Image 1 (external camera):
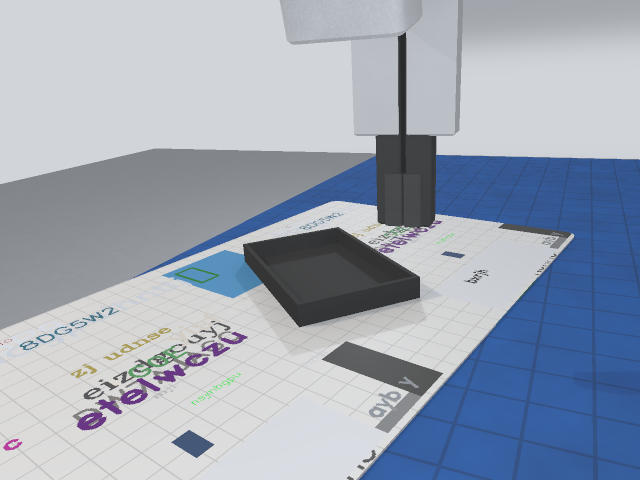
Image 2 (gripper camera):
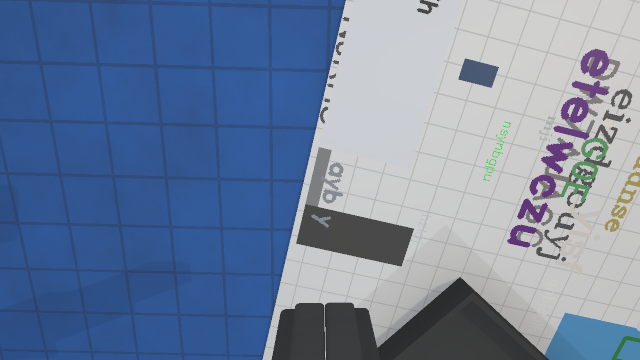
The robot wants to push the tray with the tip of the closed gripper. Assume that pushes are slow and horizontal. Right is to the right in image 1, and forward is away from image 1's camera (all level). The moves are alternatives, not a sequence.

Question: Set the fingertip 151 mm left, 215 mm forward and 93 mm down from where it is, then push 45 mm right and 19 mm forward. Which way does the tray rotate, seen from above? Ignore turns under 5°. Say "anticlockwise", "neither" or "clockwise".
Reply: clockwise

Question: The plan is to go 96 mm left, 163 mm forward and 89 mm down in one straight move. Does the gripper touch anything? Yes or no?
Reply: Yes

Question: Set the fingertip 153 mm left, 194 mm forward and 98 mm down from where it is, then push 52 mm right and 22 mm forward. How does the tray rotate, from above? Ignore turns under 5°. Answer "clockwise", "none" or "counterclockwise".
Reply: clockwise

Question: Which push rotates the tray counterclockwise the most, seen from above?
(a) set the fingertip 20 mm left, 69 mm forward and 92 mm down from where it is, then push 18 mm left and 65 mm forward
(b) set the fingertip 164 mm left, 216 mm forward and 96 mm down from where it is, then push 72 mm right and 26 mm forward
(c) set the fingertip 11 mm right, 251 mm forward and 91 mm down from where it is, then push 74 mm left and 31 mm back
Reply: (c)

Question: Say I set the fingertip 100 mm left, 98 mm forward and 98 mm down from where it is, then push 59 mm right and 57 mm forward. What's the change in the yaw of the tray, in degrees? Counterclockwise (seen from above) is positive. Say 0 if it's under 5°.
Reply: 28

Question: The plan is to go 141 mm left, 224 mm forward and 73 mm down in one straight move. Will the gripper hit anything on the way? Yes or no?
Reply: No
